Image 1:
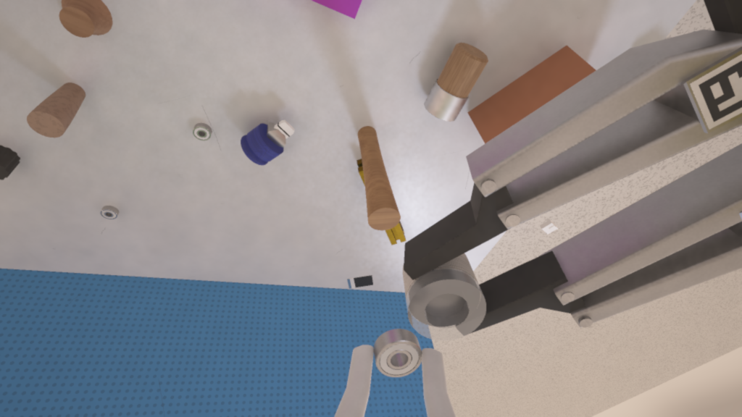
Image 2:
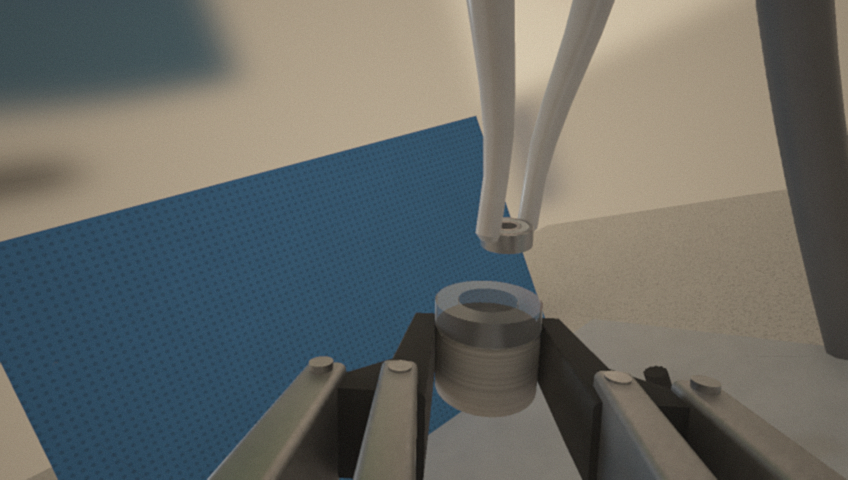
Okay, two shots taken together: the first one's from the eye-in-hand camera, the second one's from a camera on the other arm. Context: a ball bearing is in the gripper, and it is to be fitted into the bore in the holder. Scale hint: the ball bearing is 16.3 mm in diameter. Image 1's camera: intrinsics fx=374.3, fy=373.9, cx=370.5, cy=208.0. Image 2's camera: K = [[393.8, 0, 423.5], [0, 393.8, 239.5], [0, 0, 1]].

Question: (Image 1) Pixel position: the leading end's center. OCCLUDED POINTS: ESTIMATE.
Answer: (396, 347)
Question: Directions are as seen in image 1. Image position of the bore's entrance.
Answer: (446, 311)
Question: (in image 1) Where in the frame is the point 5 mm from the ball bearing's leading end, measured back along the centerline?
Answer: (398, 357)
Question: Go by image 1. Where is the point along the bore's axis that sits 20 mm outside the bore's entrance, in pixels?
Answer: (458, 353)
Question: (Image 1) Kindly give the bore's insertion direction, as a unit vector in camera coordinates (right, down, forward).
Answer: [0.00, -0.43, 0.90]
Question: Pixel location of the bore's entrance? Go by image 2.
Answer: (488, 299)
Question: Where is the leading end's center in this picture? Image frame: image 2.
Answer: (506, 243)
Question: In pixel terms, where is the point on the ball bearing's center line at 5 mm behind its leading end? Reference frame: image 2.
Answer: (506, 228)
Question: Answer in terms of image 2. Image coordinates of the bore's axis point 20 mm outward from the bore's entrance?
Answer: (490, 229)
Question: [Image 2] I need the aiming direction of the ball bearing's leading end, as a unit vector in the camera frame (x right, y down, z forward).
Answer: [0.05, 0.92, 0.38]
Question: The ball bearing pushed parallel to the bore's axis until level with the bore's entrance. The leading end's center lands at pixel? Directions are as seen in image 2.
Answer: (504, 276)
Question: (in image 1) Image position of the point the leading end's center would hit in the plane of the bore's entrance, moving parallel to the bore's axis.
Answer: (394, 325)
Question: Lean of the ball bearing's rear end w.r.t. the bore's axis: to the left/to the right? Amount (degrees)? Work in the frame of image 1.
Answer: right, 8 degrees
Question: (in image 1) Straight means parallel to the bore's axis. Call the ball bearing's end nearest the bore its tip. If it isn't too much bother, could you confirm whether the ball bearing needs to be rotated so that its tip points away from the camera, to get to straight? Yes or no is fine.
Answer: No
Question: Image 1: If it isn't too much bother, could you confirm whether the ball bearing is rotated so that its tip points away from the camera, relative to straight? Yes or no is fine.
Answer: Yes
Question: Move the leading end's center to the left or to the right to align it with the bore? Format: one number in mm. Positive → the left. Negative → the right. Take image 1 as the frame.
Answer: -20.4
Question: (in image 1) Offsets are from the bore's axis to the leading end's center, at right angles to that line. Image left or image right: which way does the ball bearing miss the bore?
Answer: Image left
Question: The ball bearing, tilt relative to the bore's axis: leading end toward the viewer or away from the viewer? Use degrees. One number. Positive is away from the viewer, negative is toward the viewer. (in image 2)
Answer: 8
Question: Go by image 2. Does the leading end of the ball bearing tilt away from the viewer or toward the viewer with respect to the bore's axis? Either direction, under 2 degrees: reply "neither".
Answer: away
